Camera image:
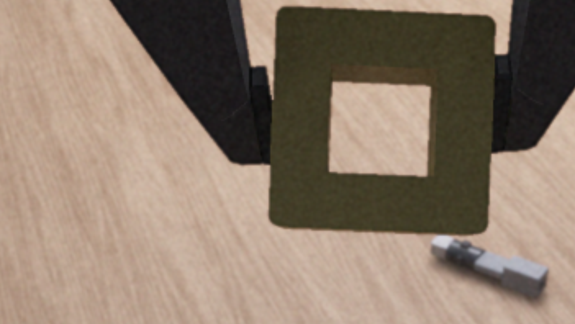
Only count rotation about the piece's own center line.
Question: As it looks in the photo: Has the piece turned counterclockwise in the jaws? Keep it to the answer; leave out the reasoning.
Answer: No
